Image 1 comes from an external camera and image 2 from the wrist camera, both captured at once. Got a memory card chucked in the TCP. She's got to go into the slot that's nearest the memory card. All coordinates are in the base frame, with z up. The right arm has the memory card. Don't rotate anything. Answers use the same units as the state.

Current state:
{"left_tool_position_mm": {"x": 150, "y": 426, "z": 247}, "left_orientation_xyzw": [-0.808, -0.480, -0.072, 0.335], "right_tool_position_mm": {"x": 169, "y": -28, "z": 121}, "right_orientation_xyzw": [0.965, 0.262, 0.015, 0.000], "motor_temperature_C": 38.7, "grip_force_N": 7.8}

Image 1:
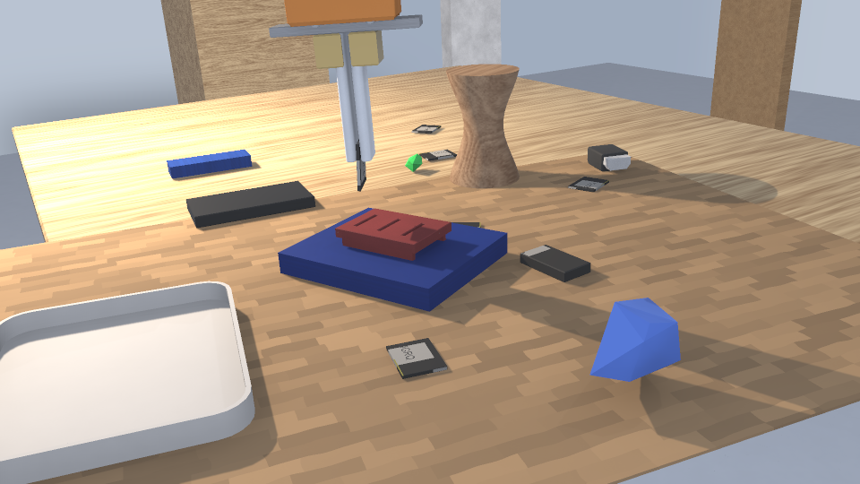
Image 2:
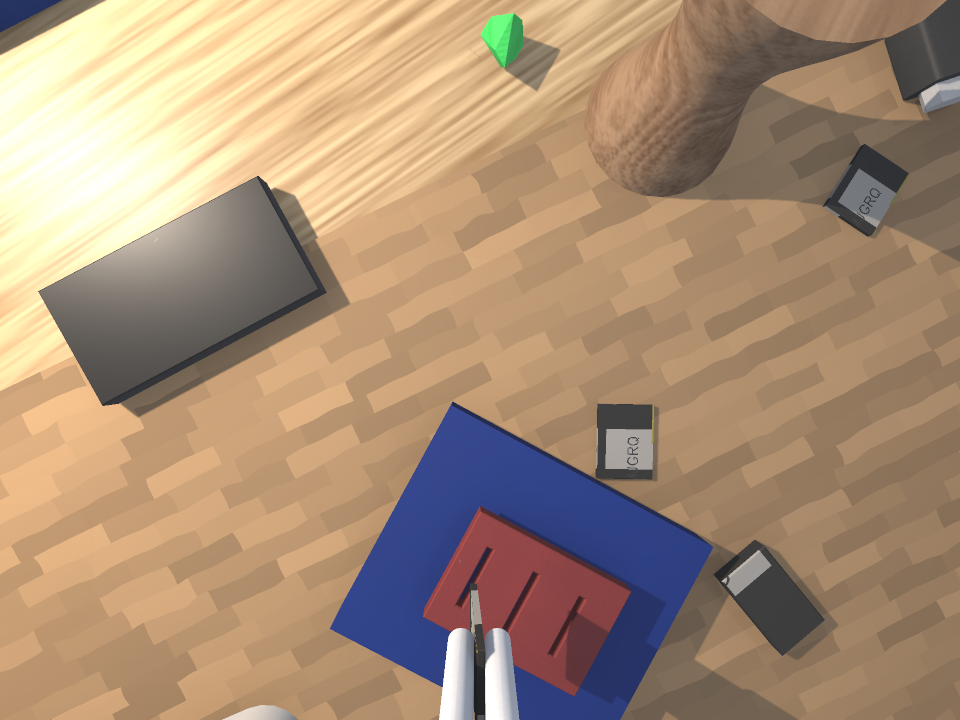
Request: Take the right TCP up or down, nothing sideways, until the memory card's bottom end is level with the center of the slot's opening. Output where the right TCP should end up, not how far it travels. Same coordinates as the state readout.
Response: {"x": 169, "y": -28, "z": 96}
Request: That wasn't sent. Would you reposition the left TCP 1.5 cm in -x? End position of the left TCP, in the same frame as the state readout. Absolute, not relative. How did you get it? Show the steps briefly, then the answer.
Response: Now at {"x": 150, "y": 426, "z": 247}
Move by {"x": -15, "y": 0, "z": 0}
x: 150 - 15 = 135
y: 426 + 0 = 426
z: 247 + 0 = 247
Answer: {"x": 135, "y": 426, "z": 247}
